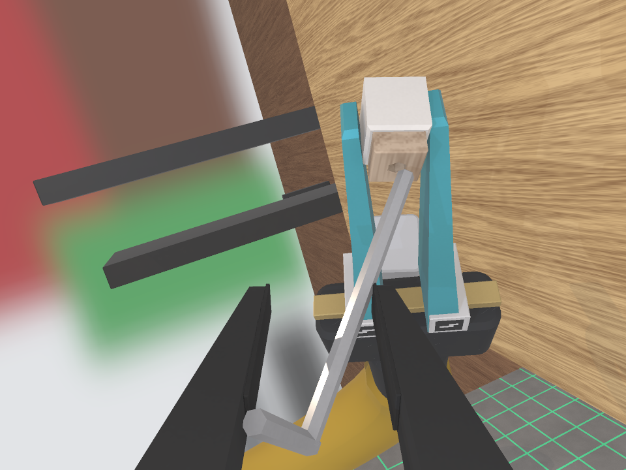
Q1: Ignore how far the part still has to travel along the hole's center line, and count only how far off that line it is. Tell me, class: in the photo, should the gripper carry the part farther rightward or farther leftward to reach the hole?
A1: It should carry it farther leftward.

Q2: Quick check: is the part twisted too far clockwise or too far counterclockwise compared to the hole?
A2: counterclockwise

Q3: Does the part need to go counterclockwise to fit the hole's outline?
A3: No

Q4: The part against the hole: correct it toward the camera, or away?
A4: away

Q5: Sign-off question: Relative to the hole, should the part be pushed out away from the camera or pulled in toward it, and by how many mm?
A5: Out away from the camera, 1.1 mm

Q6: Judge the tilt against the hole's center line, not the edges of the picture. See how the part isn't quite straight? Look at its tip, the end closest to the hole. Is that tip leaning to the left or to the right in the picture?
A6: Right

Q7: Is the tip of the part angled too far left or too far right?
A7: Too far right
